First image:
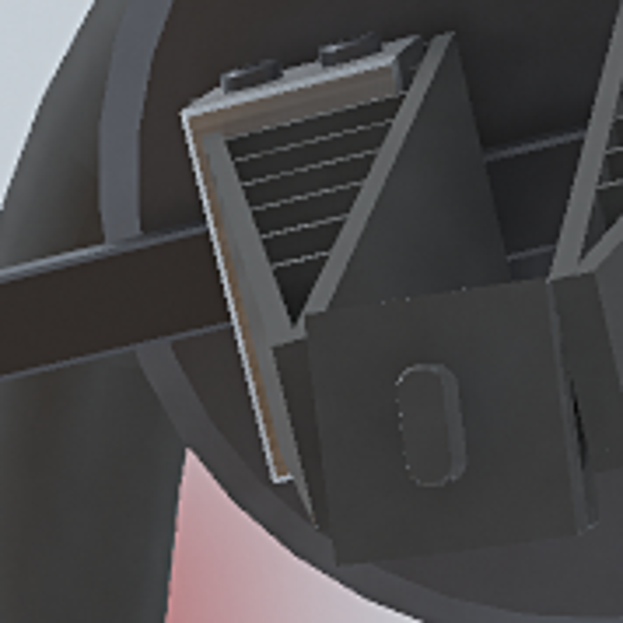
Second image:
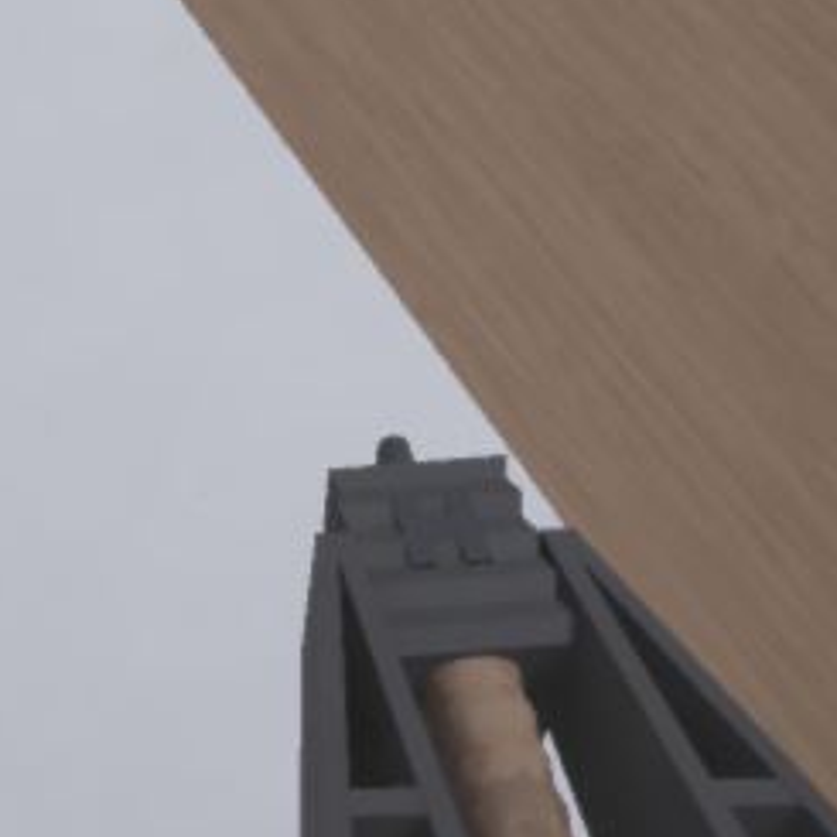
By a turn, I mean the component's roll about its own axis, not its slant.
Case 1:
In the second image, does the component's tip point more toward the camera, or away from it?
away
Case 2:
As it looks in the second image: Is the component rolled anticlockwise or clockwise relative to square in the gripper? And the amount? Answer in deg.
5° anticlockwise
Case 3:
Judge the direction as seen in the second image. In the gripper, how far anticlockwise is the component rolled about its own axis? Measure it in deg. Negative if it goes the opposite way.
+5
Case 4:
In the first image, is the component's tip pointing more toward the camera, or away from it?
toward
